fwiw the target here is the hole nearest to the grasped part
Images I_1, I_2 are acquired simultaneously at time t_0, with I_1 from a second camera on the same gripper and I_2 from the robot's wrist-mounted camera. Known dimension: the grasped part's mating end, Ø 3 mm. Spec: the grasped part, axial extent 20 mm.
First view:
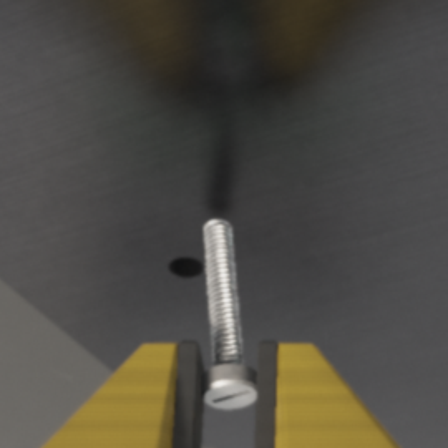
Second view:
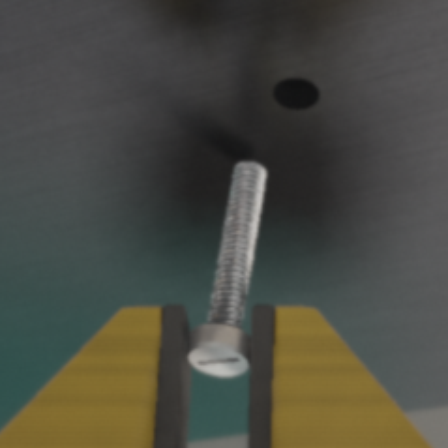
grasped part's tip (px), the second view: (250, 170)
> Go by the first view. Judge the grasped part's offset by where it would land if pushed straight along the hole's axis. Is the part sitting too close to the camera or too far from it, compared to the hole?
Too close
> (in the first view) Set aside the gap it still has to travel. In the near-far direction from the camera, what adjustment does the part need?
Move it farther from the camera.
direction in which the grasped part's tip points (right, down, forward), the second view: [0.11, -0.89, 0.44]
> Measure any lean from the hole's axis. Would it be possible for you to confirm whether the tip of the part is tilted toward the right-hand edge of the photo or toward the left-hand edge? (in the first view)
It is tilted toward the left-hand edge.
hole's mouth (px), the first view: (186, 267)
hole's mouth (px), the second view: (296, 94)
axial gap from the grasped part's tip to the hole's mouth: 1.4 mm
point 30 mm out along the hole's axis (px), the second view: (279, 406)
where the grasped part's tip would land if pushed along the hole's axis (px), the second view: (251, 159)
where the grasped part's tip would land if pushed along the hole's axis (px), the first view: (217, 217)
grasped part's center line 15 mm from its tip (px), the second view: (227, 308)
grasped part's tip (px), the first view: (217, 227)
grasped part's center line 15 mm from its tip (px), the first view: (227, 349)
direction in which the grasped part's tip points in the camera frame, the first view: [-0.11, -0.90, 0.43]
